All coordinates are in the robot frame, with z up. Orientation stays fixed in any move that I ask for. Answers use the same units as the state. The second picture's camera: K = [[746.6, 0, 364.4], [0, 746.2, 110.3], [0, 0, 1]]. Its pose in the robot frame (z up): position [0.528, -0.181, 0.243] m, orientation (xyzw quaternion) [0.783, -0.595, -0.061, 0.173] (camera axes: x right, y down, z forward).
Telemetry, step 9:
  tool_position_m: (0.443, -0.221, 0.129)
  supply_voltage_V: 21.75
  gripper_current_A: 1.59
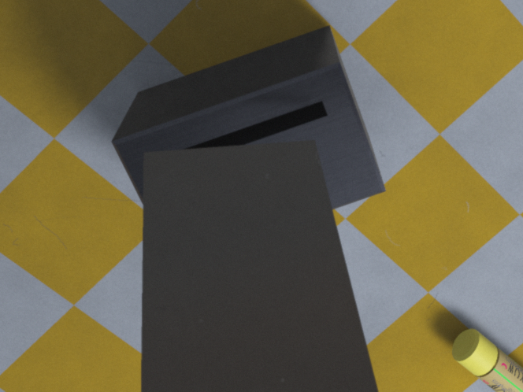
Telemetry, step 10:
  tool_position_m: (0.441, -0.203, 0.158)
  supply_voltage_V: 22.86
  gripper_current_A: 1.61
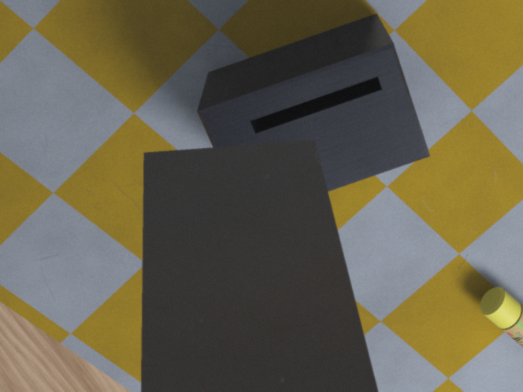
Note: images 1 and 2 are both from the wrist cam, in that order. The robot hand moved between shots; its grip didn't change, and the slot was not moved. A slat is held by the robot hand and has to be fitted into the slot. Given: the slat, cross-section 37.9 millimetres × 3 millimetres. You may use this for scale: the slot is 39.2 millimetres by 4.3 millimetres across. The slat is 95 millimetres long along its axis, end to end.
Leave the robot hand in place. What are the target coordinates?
(0.441, -0.203, 0.158)

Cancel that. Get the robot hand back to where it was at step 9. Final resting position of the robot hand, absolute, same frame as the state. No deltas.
(0.443, -0.221, 0.129)

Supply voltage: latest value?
22.86 V
